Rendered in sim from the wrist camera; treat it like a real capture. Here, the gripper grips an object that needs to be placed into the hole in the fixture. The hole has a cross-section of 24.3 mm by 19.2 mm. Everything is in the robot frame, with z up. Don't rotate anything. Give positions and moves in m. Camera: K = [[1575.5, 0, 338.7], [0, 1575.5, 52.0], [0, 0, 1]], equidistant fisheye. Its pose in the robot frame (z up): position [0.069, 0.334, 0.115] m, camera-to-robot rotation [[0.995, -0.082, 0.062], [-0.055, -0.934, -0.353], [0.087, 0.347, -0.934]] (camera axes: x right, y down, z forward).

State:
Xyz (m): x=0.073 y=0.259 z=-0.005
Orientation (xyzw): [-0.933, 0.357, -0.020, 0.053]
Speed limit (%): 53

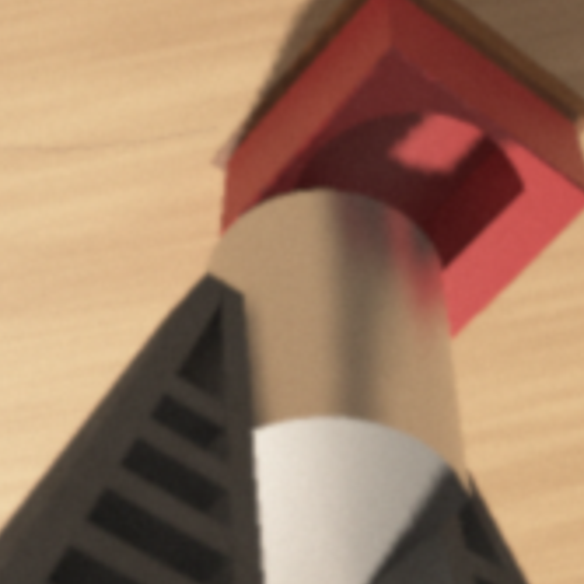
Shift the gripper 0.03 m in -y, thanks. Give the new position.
x=0.073 y=0.229 z=-0.005
